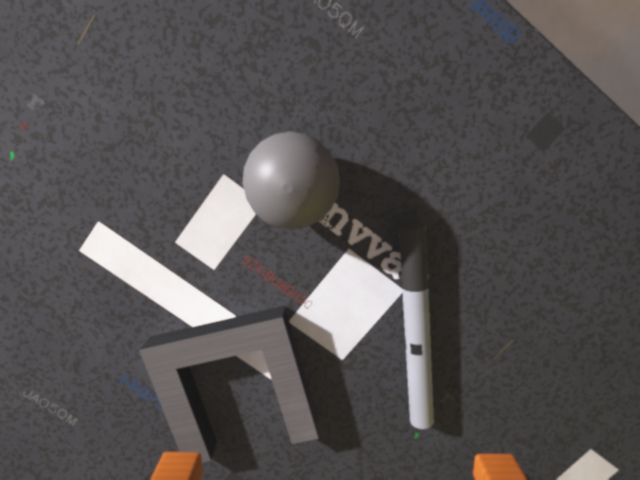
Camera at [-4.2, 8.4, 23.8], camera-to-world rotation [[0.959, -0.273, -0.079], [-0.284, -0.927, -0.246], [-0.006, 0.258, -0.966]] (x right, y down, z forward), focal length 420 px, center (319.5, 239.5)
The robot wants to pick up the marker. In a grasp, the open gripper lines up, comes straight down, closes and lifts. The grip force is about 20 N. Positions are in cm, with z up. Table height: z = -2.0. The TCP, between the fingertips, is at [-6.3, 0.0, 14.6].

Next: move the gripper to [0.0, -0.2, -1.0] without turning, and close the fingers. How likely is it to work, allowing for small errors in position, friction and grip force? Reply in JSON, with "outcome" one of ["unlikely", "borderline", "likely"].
{"outcome": "borderline"}
